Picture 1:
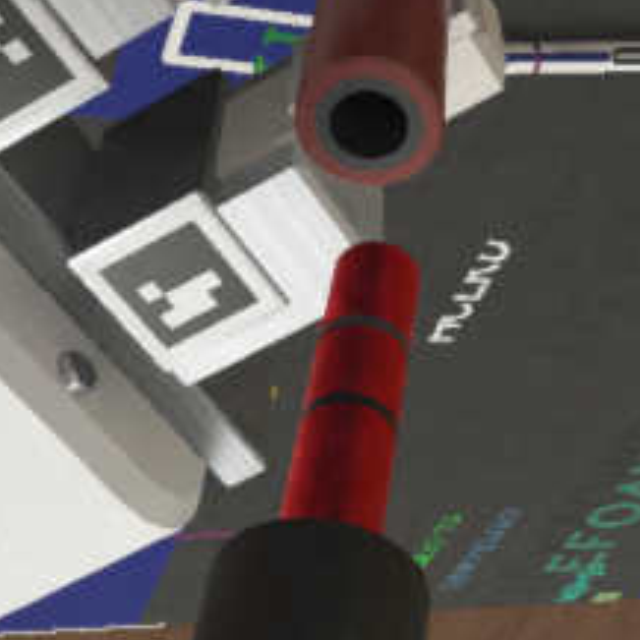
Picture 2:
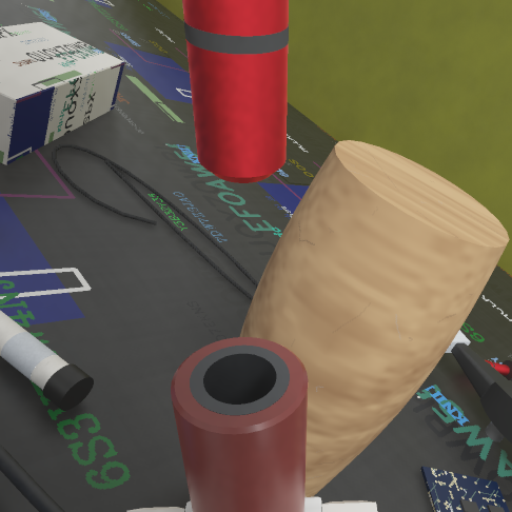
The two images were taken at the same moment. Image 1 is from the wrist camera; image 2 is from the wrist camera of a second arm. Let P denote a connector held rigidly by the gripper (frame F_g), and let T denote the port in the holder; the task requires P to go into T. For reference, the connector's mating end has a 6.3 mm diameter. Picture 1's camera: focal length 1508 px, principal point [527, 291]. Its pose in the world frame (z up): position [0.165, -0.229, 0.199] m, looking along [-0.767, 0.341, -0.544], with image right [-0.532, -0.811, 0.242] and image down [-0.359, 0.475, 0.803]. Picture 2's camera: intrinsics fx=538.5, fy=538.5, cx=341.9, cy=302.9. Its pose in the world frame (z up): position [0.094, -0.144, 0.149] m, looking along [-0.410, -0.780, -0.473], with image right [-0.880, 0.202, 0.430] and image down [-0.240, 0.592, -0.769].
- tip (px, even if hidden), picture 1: [378, 266]
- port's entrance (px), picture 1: [368, 125]
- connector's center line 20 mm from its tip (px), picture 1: [342, 466]
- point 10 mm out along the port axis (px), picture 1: [360, 190]
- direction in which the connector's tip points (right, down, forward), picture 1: [0.04, -0.65, 0.76]
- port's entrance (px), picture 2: [240, 378]
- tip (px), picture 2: [242, 168]
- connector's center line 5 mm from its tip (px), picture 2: [240, 101]
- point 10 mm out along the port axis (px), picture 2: [233, 290]
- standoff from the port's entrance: 20.0 mm
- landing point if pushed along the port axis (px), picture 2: [253, 365]
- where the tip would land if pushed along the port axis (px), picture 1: [393, 127]
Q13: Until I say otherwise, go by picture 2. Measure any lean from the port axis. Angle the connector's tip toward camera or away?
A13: toward
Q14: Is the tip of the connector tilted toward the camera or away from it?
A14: away
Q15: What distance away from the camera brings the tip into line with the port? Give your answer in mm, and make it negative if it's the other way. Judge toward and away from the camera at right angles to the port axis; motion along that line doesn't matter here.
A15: -1.5
